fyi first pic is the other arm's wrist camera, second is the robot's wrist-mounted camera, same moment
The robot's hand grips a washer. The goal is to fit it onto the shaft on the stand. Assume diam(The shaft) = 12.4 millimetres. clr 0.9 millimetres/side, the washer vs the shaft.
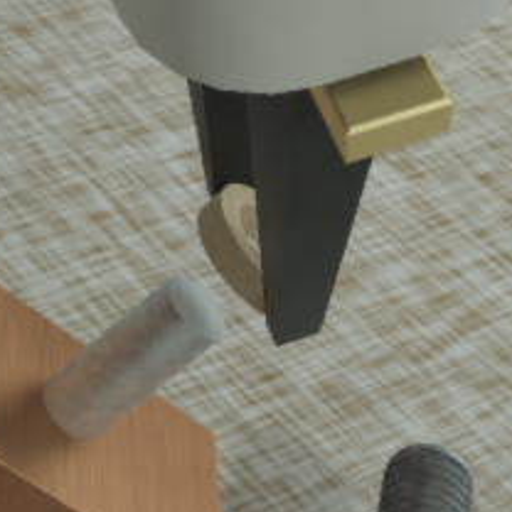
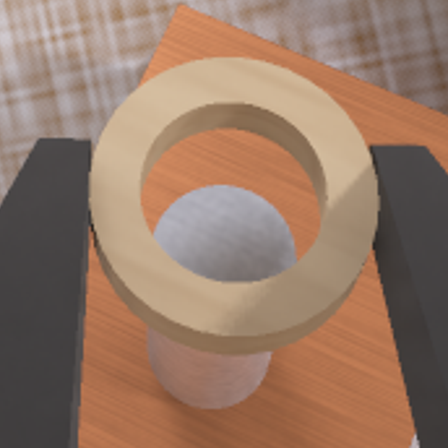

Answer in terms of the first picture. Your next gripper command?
It's lined up and straight, so guide it straight on.
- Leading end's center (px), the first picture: (247, 262)
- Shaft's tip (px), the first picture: (196, 306)
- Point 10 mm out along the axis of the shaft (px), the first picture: (241, 269)
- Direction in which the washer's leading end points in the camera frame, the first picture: [-0.70, 0.62, 0.36]
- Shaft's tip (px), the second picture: (223, 255)
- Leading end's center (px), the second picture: (229, 214)
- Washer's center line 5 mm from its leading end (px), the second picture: (232, 192)
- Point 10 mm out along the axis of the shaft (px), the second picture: (229, 216)
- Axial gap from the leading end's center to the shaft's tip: 11.5 mm
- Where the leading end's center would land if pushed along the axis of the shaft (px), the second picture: (221, 259)
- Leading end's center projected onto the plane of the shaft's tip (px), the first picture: (194, 305)
